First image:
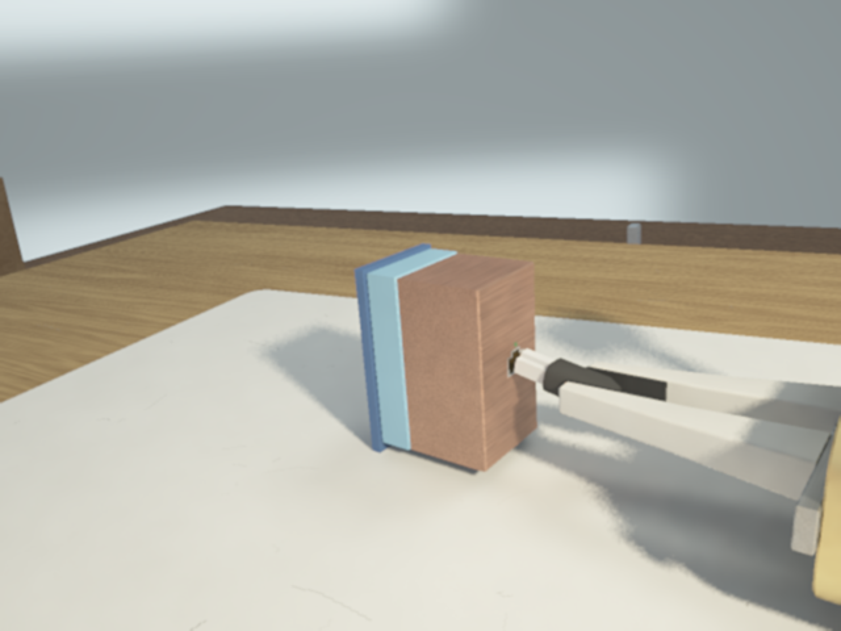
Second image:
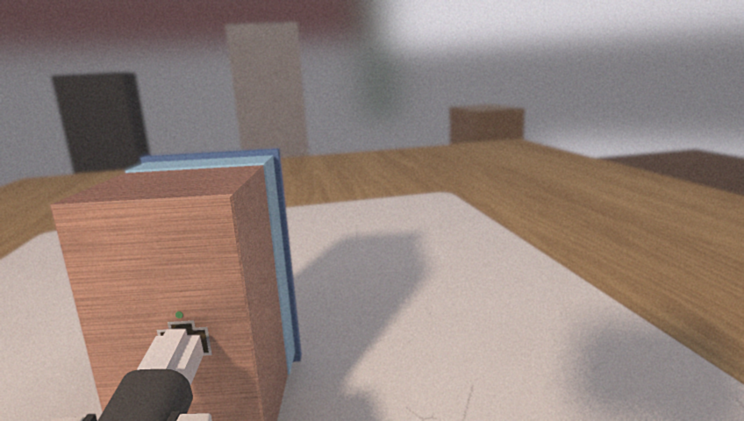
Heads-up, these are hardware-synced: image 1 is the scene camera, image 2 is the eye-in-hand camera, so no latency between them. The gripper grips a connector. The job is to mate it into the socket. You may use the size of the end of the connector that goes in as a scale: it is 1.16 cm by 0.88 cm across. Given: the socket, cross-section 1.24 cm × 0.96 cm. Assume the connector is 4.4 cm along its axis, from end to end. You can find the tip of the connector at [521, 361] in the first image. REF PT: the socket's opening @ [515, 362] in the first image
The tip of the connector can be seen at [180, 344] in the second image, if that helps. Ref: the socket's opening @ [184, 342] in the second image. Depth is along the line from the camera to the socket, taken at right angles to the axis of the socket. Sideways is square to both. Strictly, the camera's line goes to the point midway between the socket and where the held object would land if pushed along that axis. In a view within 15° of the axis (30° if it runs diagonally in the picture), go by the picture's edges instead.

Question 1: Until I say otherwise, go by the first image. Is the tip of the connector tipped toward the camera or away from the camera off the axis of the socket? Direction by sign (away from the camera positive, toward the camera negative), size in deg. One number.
-4
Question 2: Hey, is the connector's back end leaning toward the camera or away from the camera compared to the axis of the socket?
Away
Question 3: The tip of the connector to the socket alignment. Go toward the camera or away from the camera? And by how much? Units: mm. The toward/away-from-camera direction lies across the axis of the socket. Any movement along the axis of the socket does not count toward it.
0 mm
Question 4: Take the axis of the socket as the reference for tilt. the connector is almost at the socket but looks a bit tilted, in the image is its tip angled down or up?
its tip is angled up.
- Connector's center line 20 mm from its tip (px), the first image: [562, 378]
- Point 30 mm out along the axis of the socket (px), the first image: [578, 375]
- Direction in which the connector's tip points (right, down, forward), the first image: [-0.78, -0.32, 0.53]
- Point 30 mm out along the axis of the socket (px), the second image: [135, 418]
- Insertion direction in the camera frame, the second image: [-0.03, -0.28, 0.96]
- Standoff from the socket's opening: 3 mm
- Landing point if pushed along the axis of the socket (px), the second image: [184, 338]
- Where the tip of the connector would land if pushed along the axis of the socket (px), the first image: [515, 360]
